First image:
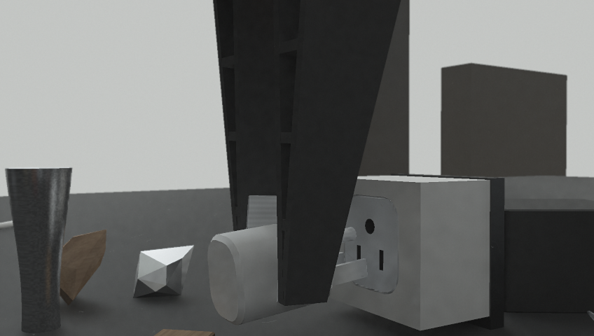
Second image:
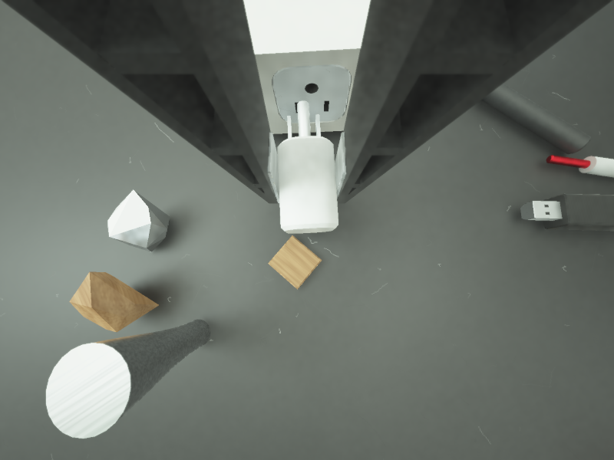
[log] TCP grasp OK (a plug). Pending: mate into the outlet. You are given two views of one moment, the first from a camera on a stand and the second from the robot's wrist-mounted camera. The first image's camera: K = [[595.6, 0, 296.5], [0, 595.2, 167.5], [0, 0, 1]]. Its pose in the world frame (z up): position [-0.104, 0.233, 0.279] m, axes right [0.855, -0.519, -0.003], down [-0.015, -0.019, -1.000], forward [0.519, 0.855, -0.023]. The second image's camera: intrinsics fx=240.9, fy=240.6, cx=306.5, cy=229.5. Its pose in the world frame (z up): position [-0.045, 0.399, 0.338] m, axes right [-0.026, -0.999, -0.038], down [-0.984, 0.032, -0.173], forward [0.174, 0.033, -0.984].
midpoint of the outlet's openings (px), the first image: [369, 243]
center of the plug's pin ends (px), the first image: [354, 249]
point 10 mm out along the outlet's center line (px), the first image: [346, 245]
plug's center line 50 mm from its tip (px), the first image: [227, 279]
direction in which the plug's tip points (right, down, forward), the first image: [0.84, -0.11, 0.54]
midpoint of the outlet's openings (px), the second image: [311, 98]
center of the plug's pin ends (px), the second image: [303, 111]
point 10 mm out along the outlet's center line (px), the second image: [312, 120]
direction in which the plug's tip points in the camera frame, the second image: [-0.05, -1.00, 0.08]
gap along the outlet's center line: 3.9 mm
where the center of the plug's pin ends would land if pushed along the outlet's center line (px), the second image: [302, 103]
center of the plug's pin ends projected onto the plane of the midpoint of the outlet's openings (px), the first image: [362, 248]
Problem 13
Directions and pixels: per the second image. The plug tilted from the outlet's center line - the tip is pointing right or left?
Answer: left
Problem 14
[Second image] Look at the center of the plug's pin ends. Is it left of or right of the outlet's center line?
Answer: left
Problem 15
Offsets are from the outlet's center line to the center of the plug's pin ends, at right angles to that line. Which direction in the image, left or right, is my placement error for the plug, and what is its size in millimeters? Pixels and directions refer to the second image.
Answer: Left, 3.9 mm
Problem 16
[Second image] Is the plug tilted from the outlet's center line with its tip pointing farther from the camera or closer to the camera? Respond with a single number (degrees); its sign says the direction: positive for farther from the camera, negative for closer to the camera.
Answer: -5
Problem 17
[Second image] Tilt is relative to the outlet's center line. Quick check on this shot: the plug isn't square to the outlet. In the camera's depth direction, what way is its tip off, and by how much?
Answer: Toward the camera, 5°
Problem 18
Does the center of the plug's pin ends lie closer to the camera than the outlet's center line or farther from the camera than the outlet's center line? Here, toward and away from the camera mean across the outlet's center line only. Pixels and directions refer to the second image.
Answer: farther
